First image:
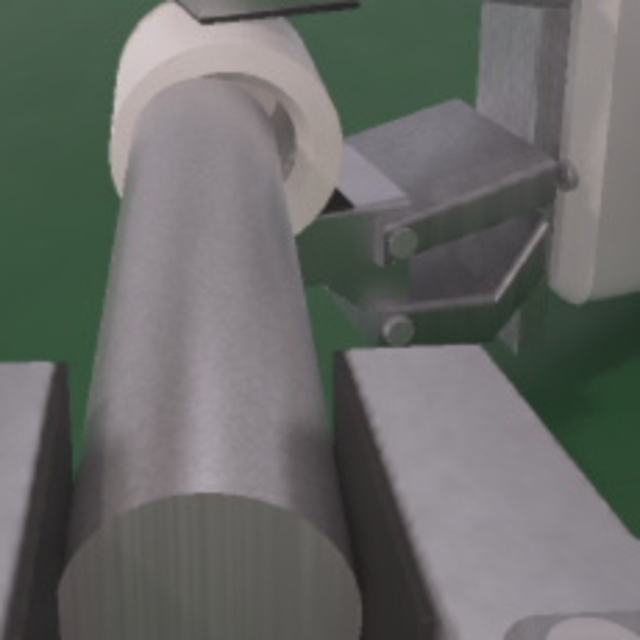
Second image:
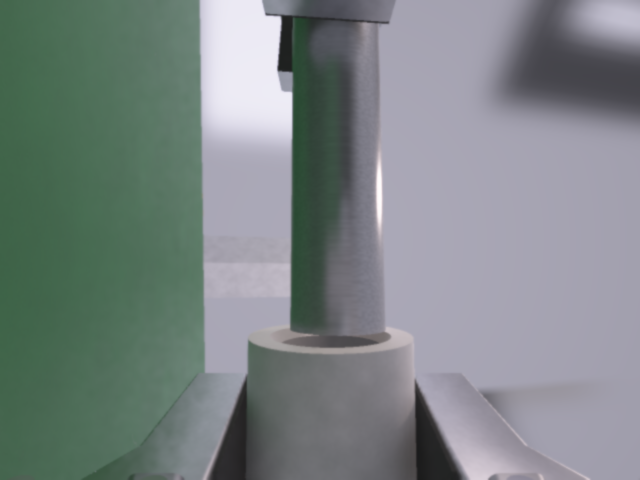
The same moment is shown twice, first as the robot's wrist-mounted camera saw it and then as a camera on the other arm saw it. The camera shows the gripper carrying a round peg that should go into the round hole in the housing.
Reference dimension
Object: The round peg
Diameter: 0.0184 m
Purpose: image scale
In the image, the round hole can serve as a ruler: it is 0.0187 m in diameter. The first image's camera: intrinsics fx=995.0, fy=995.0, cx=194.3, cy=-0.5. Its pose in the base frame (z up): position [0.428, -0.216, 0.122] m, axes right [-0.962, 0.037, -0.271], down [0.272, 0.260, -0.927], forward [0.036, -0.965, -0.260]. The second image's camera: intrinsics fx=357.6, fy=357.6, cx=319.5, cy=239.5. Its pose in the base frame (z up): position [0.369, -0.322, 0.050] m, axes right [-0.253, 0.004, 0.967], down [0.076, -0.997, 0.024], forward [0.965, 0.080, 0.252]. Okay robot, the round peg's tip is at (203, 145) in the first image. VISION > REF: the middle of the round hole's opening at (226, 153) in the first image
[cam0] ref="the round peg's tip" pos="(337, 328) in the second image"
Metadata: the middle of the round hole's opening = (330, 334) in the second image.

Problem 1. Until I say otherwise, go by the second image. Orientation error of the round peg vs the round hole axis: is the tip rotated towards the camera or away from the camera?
towards
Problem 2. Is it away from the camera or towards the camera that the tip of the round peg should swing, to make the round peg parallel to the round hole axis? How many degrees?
away, 2 deg
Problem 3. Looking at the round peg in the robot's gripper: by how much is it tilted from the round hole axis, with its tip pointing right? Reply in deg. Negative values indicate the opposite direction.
0
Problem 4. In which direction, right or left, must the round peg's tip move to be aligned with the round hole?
left
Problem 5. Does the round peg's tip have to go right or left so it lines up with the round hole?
left
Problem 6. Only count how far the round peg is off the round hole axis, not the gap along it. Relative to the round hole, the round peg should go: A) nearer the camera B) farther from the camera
A
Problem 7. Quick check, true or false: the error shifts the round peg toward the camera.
False
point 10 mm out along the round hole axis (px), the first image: (232, 188)
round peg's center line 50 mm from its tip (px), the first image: (205, 403)
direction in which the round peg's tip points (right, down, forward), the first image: [0.00, -0.27, 0.96]
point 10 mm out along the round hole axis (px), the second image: (330, 280)
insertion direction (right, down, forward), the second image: [0.00, 1.00, -0.08]
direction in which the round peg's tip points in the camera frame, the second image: [0.00, 0.99, -0.12]
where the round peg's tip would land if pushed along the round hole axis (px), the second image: (337, 331)
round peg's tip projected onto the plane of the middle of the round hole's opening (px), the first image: (203, 143)
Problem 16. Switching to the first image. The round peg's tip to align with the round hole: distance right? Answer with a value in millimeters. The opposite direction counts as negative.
3
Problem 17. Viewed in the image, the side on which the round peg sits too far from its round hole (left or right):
Left
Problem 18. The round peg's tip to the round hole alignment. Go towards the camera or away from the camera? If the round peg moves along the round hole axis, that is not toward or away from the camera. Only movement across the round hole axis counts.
away
